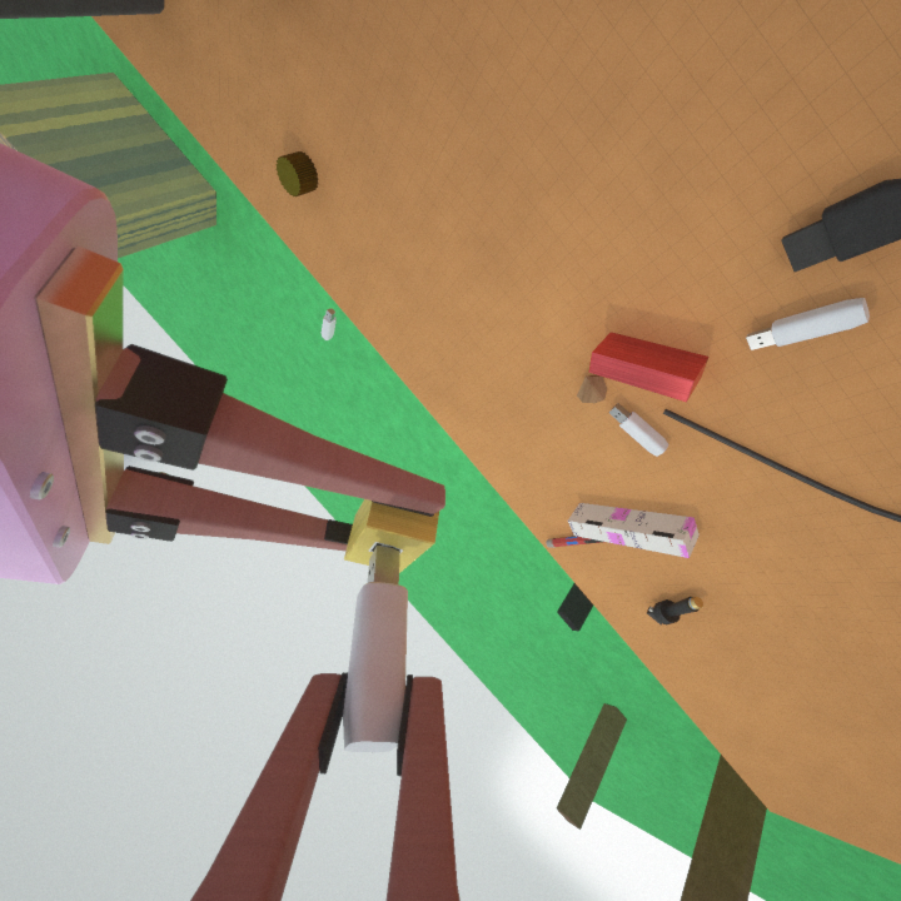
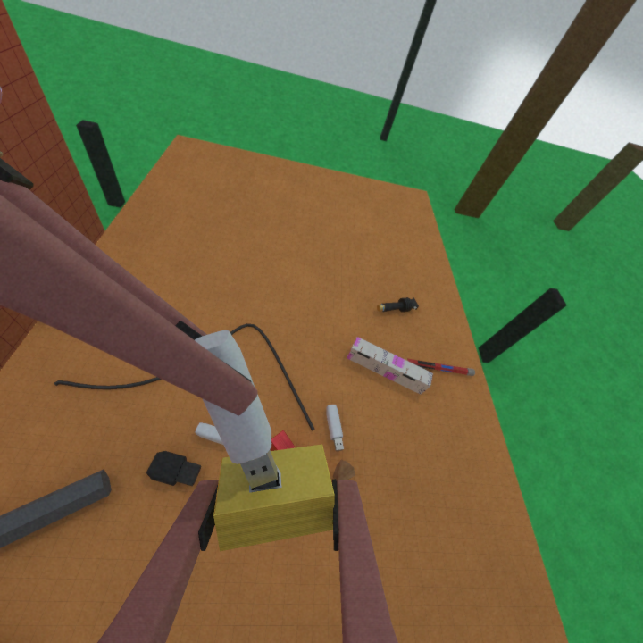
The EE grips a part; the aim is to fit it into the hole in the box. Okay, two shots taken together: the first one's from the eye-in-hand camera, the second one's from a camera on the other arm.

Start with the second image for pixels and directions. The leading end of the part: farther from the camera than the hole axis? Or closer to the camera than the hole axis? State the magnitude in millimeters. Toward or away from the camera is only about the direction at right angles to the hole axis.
0 mm
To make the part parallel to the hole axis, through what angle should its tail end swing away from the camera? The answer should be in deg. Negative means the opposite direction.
-5
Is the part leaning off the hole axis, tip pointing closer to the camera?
Yes
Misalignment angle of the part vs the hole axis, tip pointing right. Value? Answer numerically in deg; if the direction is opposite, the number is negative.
14
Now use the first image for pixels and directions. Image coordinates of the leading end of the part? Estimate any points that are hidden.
(385, 553)
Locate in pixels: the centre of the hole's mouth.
(386, 549)
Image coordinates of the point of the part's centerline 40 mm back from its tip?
(374, 710)
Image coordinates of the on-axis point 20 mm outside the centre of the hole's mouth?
(371, 621)
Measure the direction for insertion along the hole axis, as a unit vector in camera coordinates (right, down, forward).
[0.11, -0.82, 0.56]
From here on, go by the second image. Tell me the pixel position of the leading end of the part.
(264, 474)
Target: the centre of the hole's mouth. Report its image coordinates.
(265, 477)
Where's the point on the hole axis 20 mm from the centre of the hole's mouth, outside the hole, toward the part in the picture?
(261, 426)
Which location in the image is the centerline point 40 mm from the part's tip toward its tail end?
(218, 364)
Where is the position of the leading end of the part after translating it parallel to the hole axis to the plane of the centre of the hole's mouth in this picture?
(265, 477)
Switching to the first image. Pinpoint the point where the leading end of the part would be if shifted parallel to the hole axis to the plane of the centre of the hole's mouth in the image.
(386, 549)
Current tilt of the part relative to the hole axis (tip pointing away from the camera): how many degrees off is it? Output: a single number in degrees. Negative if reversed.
13
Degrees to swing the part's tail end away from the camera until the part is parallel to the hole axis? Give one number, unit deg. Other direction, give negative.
13
